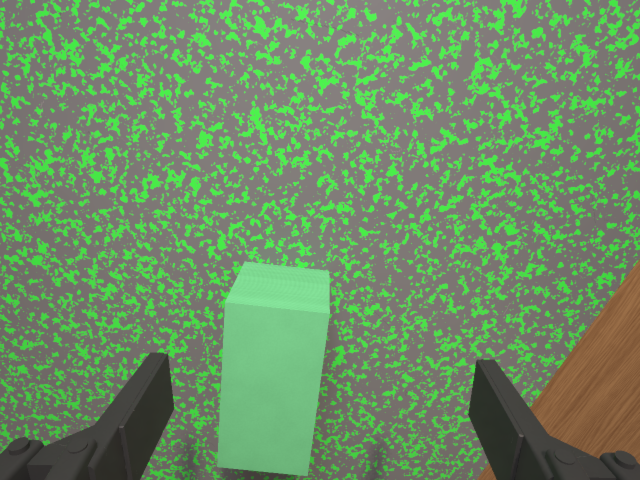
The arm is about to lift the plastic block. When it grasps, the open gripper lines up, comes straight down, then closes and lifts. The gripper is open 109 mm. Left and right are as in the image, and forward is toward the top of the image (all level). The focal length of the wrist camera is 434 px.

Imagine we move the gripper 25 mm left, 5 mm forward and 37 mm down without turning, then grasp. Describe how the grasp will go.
The fingers miss it, and close on air.
